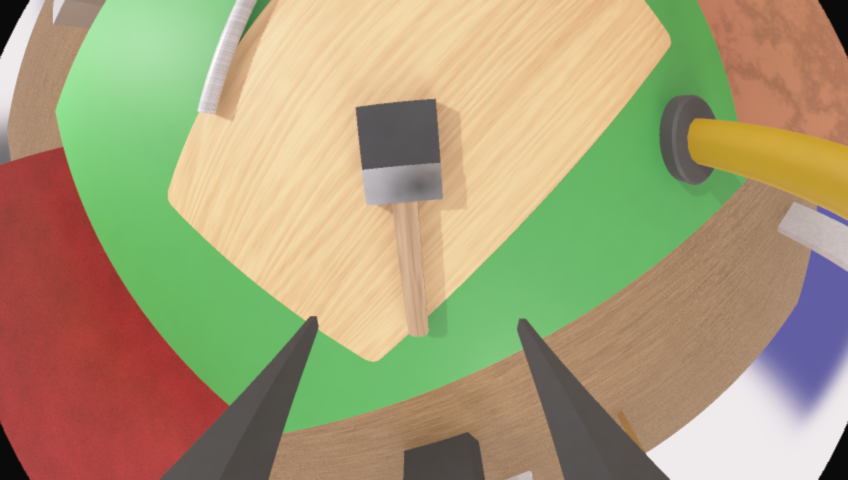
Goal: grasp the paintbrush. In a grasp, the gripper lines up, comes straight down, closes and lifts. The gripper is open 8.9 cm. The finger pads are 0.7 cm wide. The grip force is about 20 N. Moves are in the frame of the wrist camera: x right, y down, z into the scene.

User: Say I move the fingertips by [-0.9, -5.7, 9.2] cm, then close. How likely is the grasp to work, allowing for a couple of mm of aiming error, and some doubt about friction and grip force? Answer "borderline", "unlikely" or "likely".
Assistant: likely

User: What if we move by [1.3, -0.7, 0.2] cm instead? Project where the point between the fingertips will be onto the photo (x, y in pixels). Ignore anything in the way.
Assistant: [448, 307]

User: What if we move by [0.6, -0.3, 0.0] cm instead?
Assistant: [432, 319]
